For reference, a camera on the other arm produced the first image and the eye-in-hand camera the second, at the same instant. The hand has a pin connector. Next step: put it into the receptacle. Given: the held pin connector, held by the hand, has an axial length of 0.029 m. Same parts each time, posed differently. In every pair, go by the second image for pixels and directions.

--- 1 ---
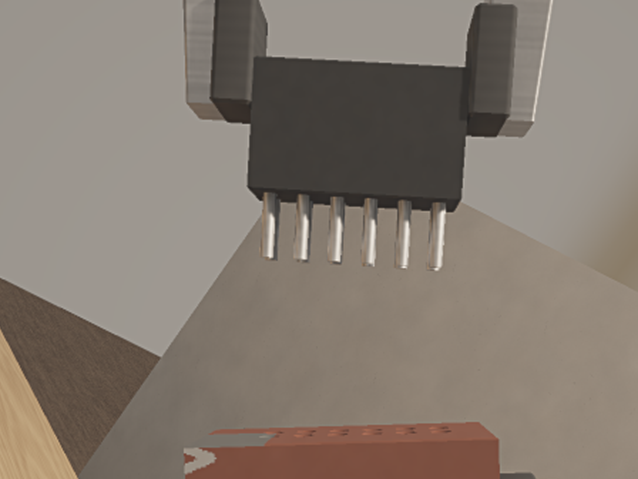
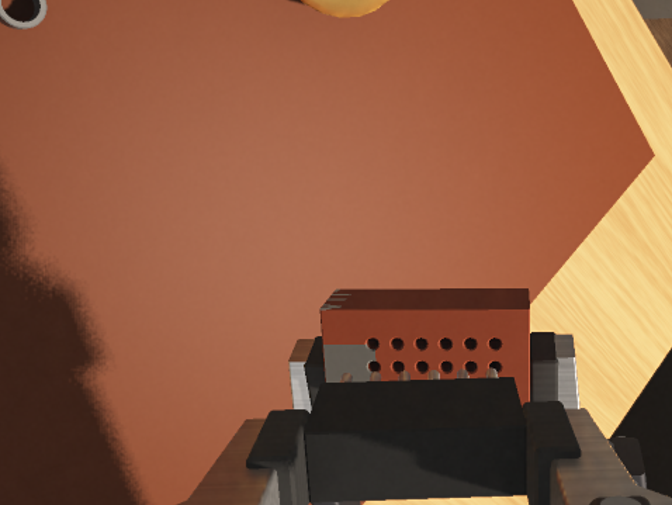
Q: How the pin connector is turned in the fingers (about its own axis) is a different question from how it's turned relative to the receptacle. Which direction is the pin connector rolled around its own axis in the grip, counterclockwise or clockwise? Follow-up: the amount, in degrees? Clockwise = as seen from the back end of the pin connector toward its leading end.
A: 0°

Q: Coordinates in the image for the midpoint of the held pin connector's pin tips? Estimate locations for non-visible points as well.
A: (419, 389)

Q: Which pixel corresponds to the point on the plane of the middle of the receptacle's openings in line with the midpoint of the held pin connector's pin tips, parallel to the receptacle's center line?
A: (433, 342)

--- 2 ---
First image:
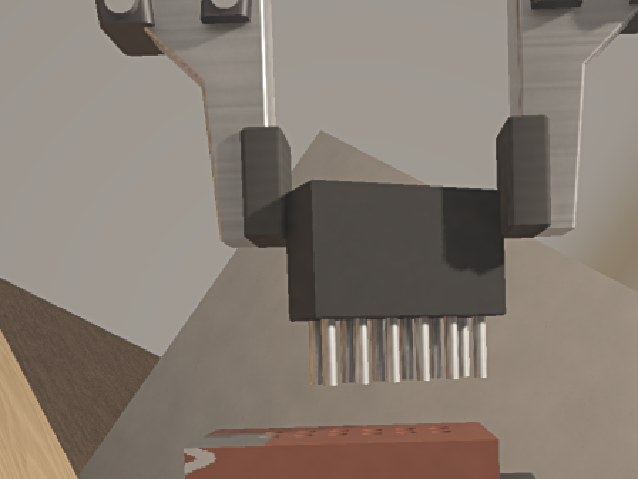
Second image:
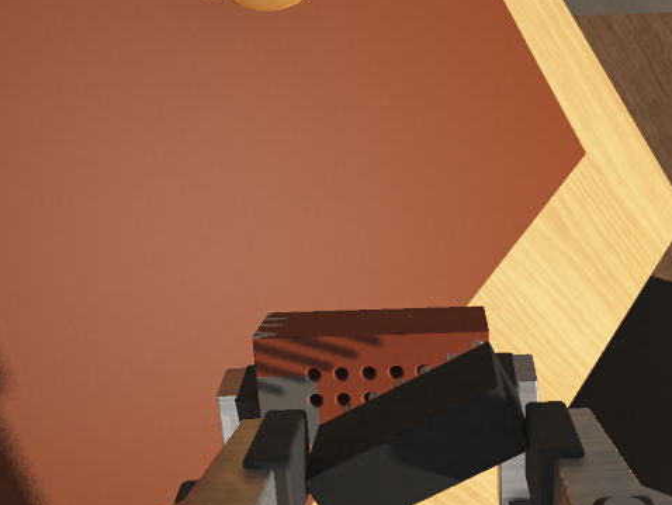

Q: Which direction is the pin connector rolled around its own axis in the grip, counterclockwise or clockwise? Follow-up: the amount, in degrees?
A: Counterclockwise, 26°

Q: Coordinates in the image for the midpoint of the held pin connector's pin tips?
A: (419, 389)

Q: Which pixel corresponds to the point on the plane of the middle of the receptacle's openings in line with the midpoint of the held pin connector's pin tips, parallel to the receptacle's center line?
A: (420, 373)

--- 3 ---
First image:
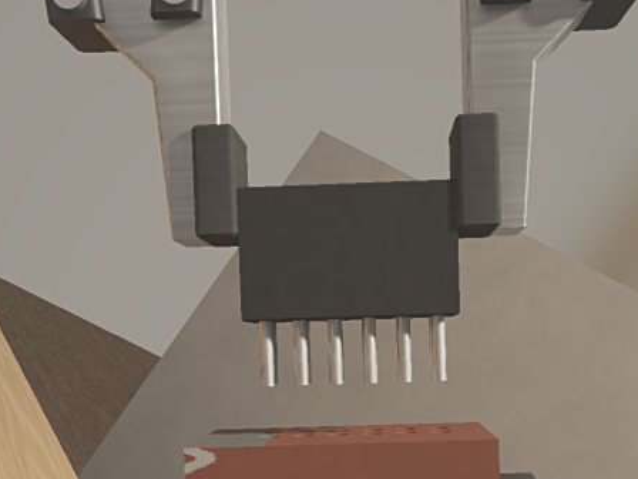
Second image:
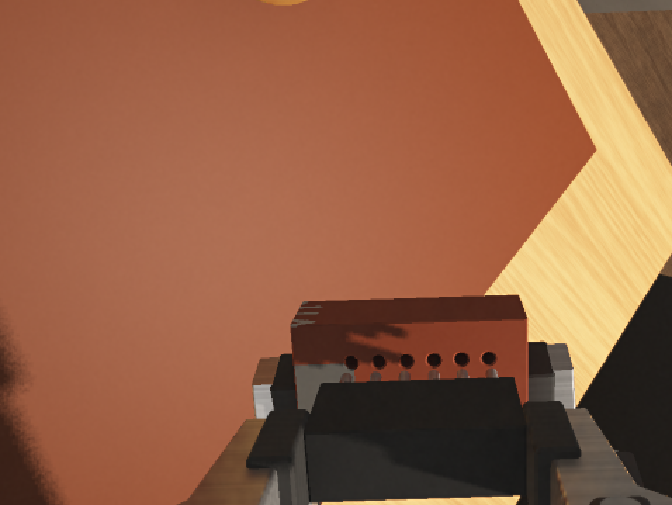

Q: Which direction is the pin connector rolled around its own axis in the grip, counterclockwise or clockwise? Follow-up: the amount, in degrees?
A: 0°

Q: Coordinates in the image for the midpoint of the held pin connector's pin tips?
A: (419, 389)

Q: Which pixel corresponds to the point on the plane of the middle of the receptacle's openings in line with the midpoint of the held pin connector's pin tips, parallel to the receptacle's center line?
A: (420, 373)

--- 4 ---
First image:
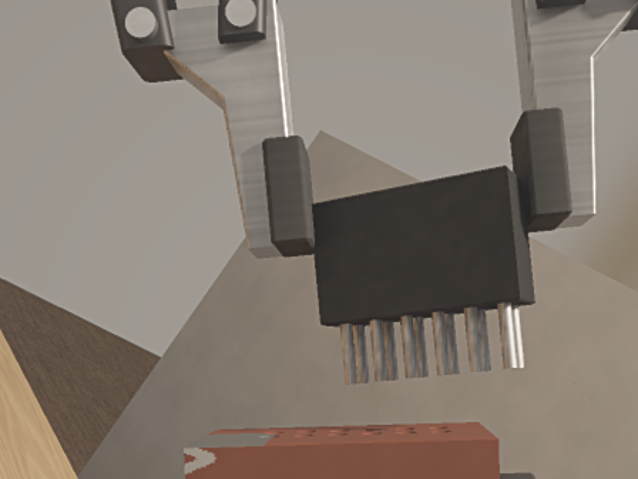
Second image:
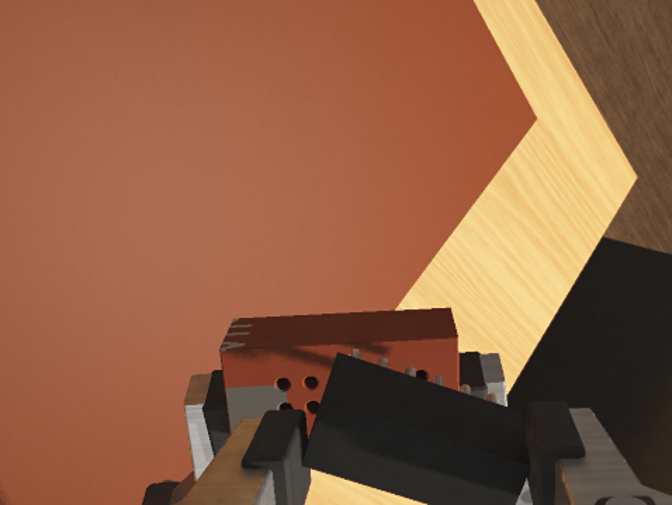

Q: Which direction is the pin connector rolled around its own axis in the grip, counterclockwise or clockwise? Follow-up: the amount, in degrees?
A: Clockwise, 21°

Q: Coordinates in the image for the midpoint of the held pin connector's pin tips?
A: (419, 389)

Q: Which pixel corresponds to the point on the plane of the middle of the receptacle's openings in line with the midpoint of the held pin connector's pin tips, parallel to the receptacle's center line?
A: (417, 370)
